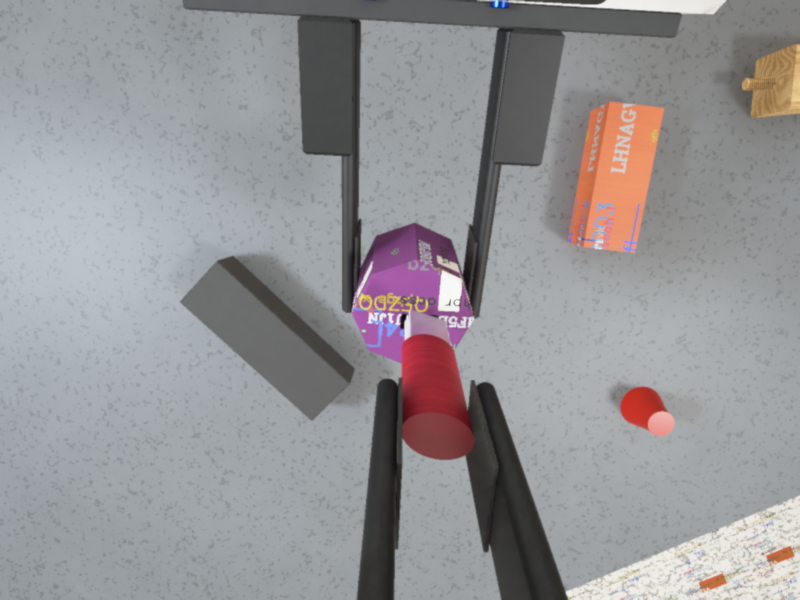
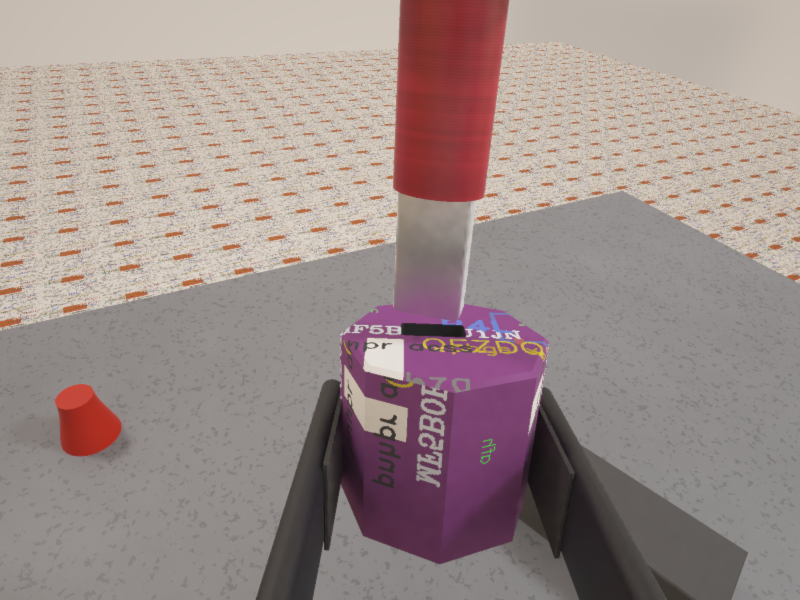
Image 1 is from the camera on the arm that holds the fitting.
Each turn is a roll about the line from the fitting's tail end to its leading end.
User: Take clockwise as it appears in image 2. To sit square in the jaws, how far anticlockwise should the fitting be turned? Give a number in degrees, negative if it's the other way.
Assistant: 16

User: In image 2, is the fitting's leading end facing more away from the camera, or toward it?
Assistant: Away
